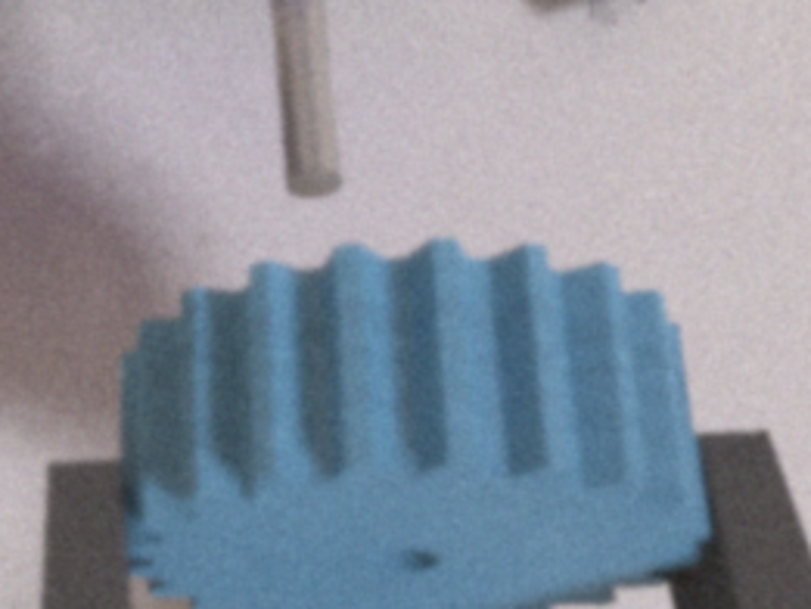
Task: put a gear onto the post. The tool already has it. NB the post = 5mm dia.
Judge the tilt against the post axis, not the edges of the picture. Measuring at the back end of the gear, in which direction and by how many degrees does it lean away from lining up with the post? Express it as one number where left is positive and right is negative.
+2°
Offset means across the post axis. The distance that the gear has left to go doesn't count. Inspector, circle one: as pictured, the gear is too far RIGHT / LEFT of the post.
Right
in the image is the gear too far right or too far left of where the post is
too far right
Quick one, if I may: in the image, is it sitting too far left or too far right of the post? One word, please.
right
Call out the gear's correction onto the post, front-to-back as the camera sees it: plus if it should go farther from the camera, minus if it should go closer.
+7.5 mm
